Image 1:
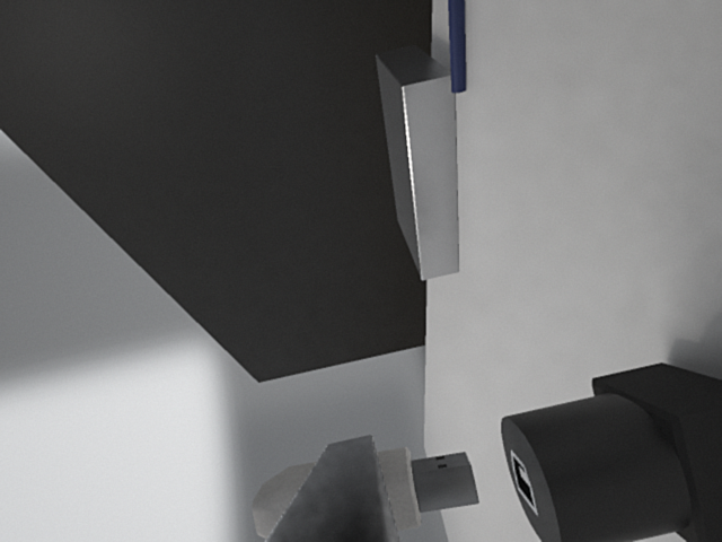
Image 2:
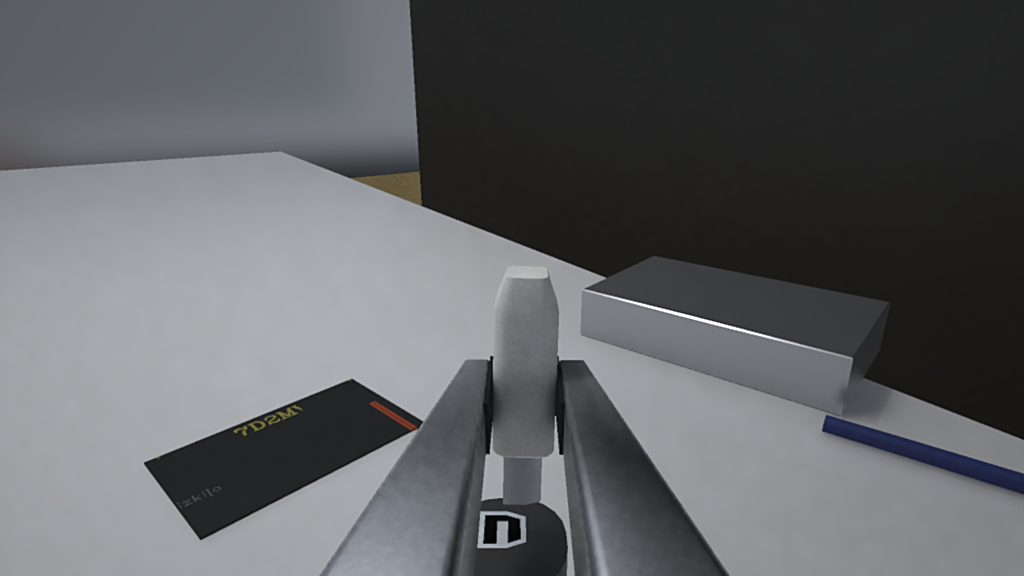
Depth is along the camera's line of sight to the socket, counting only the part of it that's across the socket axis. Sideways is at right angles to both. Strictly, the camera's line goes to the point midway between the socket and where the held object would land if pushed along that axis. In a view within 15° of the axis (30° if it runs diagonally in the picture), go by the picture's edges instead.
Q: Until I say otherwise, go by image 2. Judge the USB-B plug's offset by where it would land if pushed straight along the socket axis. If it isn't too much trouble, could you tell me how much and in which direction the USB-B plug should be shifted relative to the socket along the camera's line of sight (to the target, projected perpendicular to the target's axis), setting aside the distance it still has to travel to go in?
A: 1.7 mm away from the camera
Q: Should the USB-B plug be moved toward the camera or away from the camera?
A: away from the camera
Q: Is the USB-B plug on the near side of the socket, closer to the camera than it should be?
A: Yes
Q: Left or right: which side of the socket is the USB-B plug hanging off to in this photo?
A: right
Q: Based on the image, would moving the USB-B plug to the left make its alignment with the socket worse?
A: No
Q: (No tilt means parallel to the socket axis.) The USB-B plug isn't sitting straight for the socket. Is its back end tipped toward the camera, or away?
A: Away
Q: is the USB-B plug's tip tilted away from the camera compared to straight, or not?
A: no
